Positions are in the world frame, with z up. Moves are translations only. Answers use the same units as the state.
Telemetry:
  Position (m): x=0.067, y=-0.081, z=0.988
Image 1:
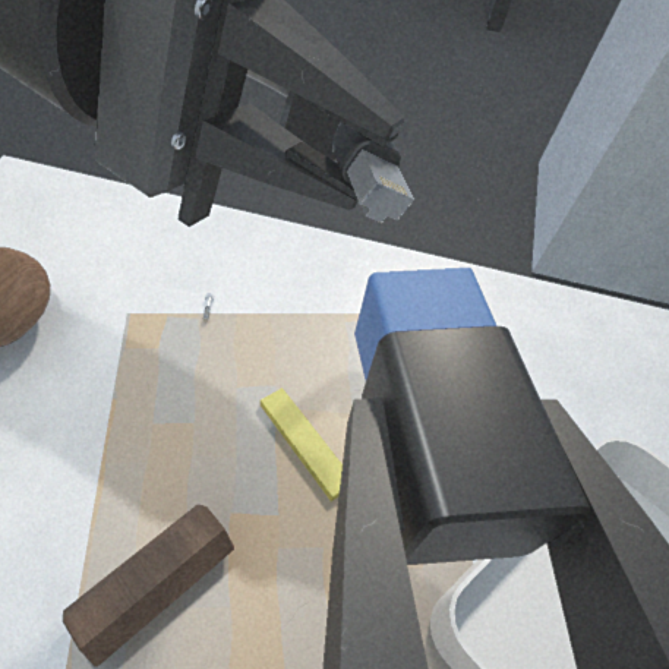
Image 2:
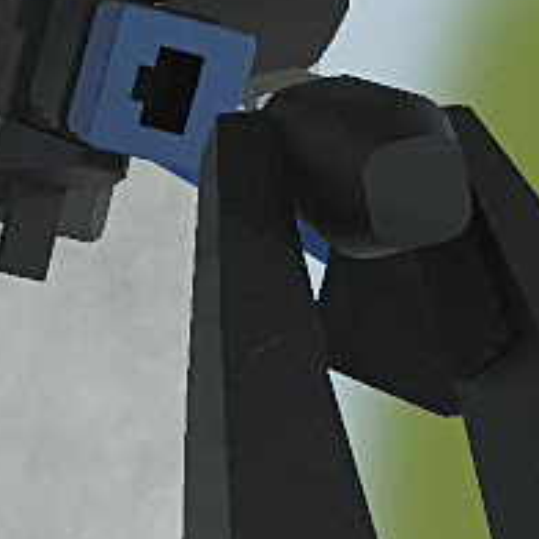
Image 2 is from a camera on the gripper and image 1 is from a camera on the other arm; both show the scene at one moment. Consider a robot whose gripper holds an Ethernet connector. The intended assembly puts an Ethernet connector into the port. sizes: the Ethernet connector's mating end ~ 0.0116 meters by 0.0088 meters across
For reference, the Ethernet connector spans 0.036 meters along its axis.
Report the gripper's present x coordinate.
0.067
